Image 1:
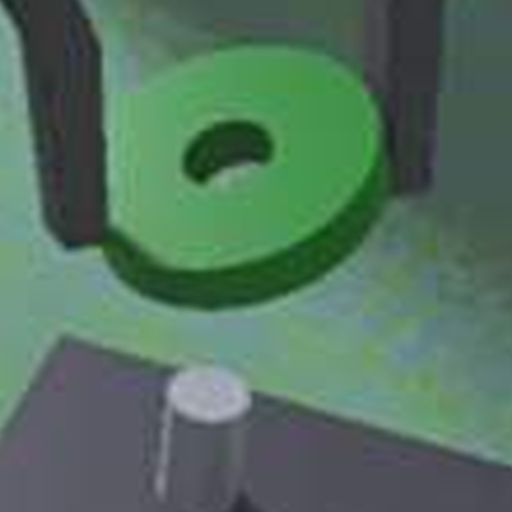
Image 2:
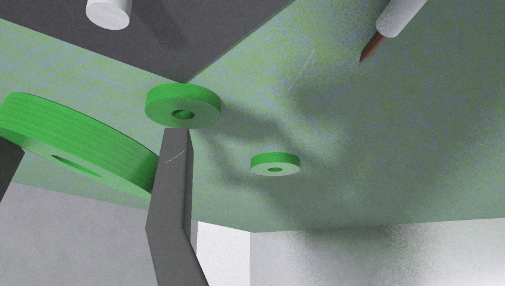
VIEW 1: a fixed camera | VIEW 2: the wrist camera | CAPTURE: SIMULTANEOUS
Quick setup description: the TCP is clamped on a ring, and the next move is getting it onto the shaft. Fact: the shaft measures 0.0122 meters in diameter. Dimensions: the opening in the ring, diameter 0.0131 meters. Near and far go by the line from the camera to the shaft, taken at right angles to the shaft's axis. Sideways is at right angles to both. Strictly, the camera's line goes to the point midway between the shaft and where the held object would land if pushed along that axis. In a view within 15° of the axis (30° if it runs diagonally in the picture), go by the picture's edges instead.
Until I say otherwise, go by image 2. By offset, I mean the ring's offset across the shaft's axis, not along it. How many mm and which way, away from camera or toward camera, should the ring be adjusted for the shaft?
1.0 mm toward the camera.

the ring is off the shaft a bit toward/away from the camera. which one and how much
away, 1.0 mm

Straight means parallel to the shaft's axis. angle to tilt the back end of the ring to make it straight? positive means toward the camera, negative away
+9°

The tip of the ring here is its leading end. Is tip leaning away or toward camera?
toward

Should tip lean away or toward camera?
away

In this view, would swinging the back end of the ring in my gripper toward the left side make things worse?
Yes

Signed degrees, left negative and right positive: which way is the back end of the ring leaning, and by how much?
-18°

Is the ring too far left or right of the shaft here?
right
